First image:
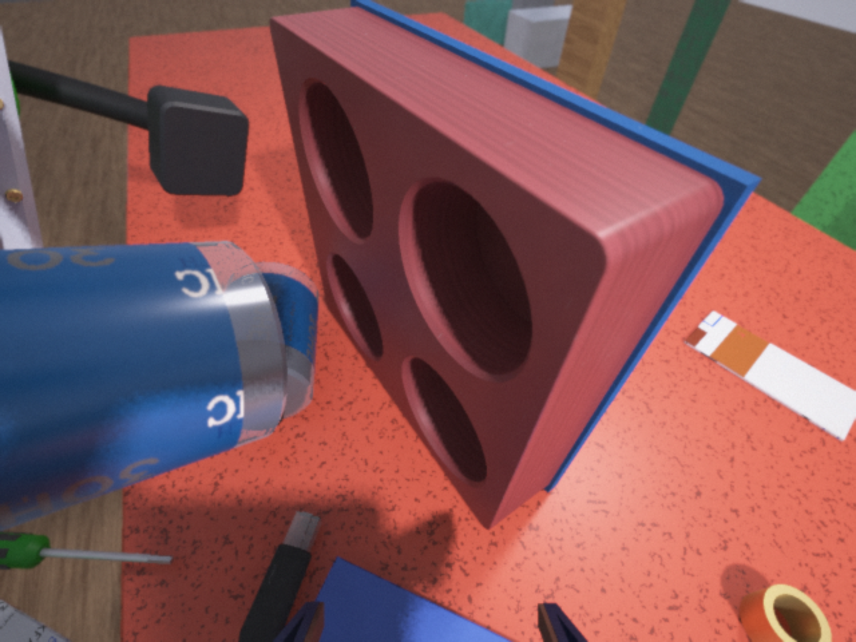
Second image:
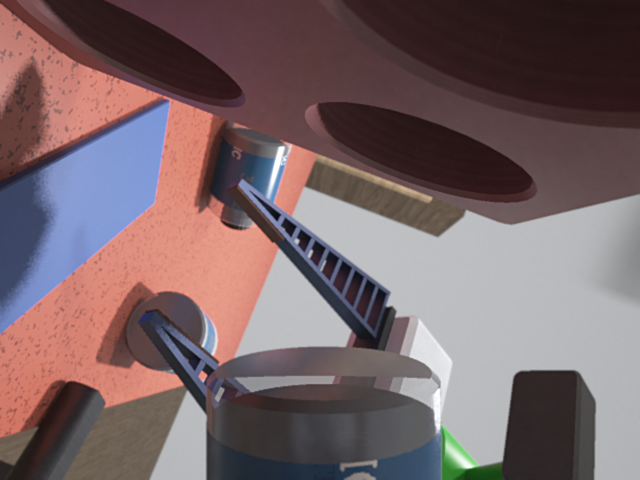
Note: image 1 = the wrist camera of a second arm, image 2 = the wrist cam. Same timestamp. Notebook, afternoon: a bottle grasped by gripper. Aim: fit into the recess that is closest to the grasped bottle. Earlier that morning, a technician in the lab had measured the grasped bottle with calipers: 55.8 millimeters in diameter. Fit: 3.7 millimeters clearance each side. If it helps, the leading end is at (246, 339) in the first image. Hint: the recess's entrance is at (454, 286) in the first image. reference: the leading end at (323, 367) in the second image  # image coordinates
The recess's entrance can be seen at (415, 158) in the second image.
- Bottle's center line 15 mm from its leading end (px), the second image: (323, 429)
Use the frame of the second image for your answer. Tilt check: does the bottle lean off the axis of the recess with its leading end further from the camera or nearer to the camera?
Nearer
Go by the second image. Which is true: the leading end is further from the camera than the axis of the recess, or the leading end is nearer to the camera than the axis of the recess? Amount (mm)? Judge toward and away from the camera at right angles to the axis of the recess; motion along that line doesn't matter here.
17.7 mm nearer
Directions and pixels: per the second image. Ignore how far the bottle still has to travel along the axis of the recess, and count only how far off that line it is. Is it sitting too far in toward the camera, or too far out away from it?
Too far in toward the camera
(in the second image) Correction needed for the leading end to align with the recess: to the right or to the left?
Right
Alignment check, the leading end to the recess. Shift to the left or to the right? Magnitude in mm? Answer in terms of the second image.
3.0 mm right
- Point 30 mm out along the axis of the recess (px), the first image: (370, 324)
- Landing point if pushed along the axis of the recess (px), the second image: (411, 136)
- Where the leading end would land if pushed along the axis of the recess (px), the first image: (423, 265)
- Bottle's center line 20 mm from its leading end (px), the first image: (166, 355)
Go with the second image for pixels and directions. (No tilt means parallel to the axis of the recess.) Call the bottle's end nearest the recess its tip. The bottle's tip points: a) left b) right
a
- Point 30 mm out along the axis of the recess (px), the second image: (377, 257)
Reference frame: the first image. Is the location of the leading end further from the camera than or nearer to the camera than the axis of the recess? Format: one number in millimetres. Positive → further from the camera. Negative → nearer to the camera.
14.8
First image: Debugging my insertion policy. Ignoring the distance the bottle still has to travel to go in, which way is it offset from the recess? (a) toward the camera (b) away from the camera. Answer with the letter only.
b
